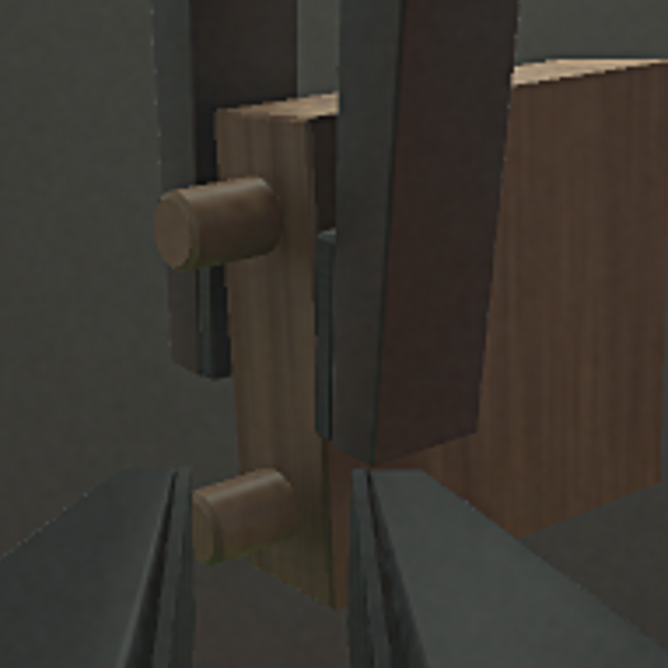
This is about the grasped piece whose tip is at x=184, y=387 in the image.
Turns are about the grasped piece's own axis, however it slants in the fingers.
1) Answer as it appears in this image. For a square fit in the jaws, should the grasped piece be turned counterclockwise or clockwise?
Clockwise
